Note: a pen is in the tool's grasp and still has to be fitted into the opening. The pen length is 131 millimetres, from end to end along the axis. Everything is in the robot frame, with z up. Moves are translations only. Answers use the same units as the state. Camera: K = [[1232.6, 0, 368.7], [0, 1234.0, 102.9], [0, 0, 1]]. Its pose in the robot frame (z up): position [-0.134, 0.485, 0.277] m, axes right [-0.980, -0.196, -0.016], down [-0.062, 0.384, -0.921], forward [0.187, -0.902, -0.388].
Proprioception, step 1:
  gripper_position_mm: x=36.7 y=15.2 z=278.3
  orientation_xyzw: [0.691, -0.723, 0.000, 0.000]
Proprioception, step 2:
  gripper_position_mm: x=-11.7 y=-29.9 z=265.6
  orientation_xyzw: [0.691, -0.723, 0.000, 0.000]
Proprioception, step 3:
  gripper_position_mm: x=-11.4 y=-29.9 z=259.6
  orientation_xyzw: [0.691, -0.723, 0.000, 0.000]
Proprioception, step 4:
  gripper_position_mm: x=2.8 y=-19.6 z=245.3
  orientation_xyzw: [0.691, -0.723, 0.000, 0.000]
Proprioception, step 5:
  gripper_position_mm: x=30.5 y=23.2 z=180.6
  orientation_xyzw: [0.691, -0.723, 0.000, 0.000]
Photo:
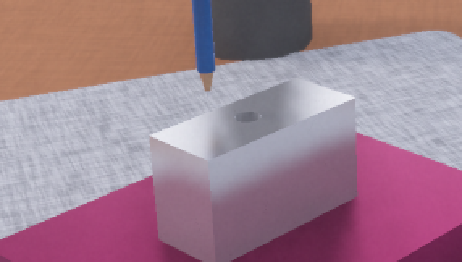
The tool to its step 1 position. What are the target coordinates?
x=36.7 y=15.2 z=278.3

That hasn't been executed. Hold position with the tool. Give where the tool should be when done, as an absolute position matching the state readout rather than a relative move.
x=30.5 y=23.2 z=180.6
